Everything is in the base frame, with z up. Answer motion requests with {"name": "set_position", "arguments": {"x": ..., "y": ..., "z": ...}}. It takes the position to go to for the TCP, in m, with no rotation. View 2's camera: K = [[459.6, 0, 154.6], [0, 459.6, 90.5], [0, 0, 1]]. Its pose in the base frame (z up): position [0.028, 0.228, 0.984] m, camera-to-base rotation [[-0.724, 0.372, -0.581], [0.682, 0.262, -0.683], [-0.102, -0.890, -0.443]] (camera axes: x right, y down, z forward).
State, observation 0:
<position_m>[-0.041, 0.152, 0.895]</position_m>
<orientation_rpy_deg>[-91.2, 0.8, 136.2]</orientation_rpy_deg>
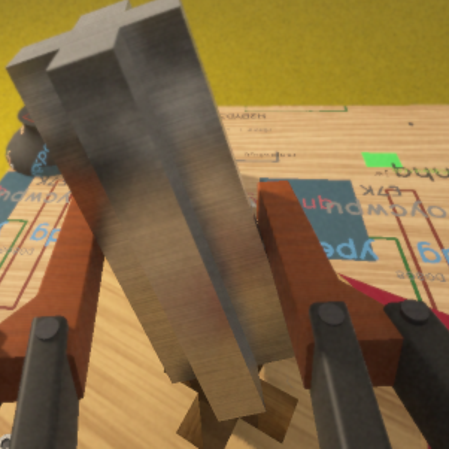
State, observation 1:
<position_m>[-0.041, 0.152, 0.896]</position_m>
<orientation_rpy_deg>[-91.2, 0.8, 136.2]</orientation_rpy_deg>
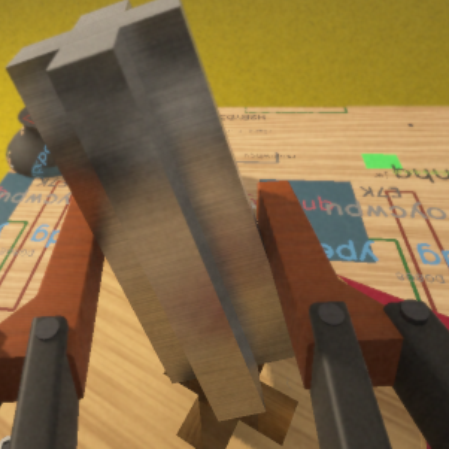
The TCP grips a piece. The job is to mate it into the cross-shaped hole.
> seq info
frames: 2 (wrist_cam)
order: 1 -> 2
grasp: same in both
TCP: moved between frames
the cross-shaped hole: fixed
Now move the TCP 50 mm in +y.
{"name": "set_position", "arguments": {"x": -0.041, "y": 0.202, "z": 0.896}}

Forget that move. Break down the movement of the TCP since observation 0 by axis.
[0.000, 0.000, 0.001]

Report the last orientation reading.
[-91.2, 0.8, 136.2]
